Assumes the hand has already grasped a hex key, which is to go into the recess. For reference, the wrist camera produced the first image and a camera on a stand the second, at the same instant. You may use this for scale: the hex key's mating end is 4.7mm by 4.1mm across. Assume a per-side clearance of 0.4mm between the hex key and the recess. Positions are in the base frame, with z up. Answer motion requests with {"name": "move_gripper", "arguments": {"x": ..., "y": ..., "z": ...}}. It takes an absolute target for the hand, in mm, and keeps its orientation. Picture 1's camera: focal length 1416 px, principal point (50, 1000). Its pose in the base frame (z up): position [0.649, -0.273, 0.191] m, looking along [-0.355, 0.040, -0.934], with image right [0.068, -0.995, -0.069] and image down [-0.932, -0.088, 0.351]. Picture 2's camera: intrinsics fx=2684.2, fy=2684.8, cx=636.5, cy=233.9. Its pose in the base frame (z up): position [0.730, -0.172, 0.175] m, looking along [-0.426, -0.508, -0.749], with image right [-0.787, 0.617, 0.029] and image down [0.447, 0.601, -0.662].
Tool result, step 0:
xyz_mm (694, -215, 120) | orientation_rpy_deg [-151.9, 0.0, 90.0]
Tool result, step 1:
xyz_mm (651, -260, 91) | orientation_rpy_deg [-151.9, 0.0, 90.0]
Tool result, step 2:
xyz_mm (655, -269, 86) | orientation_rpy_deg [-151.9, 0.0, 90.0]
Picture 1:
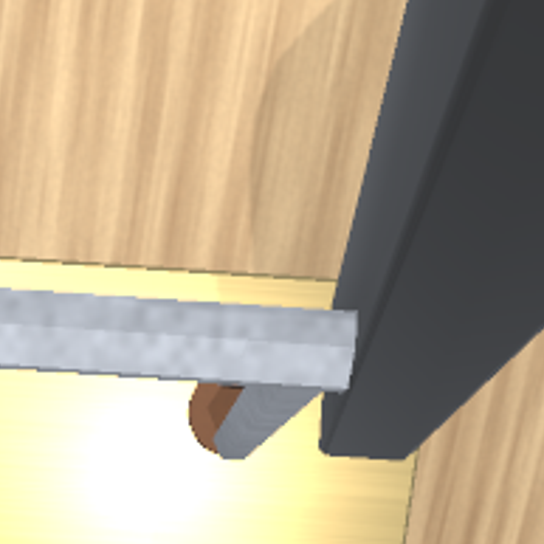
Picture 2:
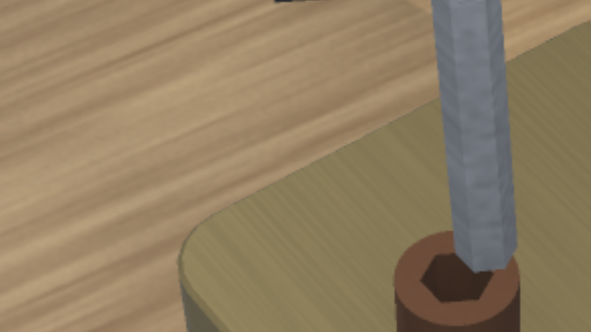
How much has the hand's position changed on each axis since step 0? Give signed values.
(-39, -54, -34)
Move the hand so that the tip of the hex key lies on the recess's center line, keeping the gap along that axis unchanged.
{"name": "move_gripper", "arguments": {"x": 658, "y": -268, "z": 86}}
